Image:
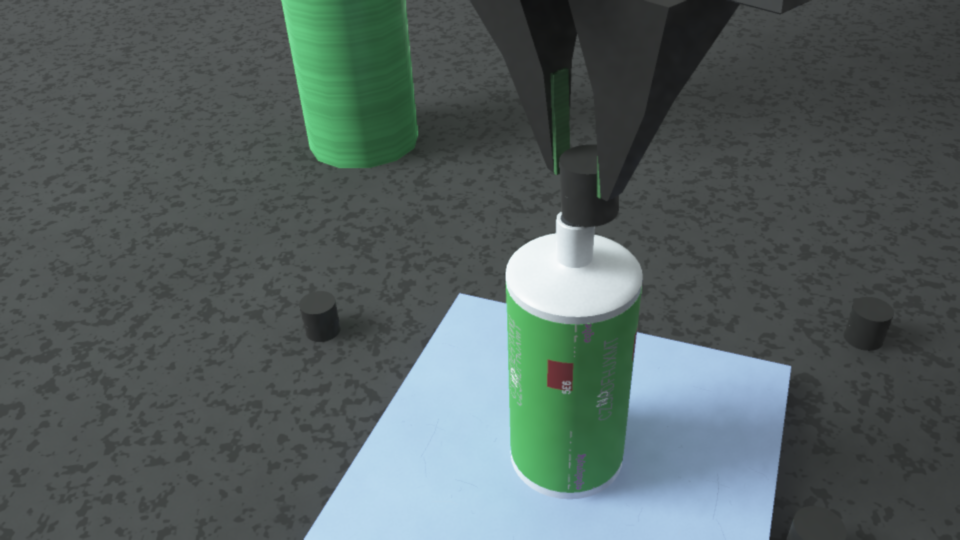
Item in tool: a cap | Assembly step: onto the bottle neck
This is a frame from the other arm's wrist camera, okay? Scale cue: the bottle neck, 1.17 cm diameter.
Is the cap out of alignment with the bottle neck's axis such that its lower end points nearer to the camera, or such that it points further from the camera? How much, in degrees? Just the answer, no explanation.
0°

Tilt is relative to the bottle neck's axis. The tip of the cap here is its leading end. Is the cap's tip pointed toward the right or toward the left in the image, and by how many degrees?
Toward the right, 3°

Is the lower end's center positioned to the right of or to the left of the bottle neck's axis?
Right
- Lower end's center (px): (589, 211)
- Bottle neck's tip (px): (575, 218)
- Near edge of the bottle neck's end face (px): (575, 229)
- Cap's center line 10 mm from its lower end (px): (589, 182)
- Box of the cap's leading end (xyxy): [561, 196, 618, 227]
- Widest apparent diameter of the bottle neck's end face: 38 px
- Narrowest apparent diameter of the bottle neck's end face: 21 px
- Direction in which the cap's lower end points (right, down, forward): [0.09, 0.79, 0.61]
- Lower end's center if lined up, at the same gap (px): (576, 210)
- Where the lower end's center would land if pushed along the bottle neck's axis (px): (589, 219)
